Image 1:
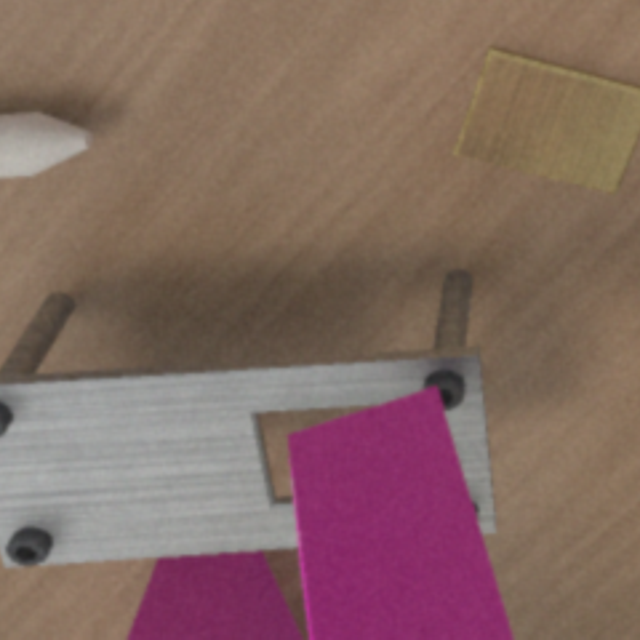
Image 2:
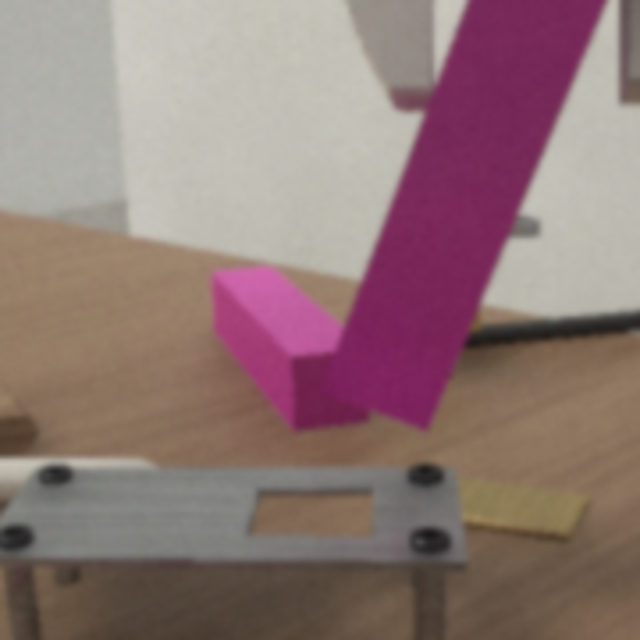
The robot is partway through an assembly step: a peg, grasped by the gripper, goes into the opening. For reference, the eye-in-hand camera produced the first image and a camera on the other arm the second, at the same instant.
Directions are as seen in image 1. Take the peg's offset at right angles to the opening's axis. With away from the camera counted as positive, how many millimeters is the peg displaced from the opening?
-19.1 mm
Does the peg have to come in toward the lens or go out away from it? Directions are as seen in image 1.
out
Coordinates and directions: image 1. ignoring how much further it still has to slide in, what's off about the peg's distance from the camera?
it's too close
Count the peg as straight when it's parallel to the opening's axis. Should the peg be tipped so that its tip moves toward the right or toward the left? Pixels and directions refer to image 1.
Its tip should move toward the right.
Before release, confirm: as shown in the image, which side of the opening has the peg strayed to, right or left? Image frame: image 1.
Right
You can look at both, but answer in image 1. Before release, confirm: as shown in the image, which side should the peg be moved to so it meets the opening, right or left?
Left
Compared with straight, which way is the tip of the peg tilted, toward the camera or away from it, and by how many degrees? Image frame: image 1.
Away from the camera, 6°
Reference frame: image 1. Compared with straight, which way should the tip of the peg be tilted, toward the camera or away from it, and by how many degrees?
Toward the camera, 6°
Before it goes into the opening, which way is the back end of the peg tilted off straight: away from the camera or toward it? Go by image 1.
The back end is tilted 6° toward the camera.
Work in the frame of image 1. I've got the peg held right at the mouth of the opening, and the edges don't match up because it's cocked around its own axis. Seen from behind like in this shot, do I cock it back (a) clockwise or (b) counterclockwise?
b
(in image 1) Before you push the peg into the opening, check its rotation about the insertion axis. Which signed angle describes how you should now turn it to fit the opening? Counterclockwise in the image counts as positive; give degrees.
+4°
